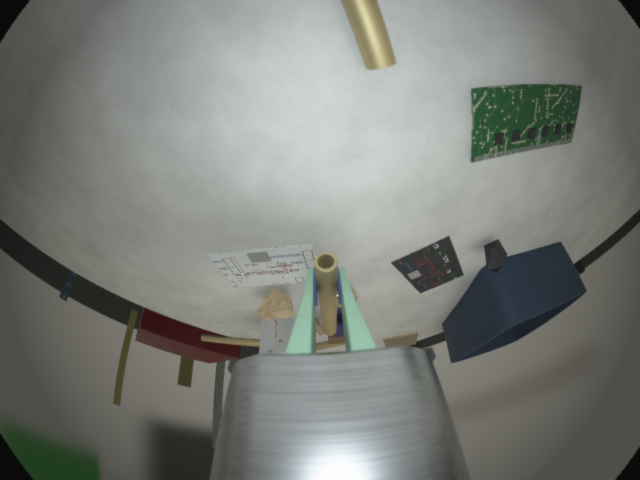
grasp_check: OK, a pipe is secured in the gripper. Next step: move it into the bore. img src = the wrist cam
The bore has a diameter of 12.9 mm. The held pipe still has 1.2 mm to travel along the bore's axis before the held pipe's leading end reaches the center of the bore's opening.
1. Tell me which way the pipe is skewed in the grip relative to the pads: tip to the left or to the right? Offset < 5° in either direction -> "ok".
ok

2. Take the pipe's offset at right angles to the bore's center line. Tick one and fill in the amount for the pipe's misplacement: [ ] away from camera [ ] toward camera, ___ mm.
Toward camera, 12.1 mm
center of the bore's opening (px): [338, 318]
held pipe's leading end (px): [329, 329]
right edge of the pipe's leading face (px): [336, 329]
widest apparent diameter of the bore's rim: 13 px
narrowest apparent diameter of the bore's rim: 12 px
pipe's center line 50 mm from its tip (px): [328, 311]
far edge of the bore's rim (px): [338, 312]
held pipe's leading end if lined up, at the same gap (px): [338, 318]
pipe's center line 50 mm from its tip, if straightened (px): [328, 311]
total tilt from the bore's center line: 0°
